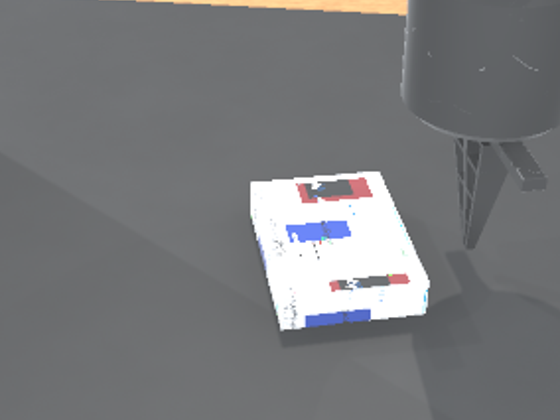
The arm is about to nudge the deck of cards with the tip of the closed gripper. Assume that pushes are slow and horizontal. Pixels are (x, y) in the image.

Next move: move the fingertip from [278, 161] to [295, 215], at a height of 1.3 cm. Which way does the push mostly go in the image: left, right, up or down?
down

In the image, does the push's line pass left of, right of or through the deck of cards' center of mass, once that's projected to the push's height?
Left of it

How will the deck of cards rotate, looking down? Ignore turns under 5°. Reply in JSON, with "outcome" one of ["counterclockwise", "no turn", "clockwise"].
{"outcome": "counterclockwise"}
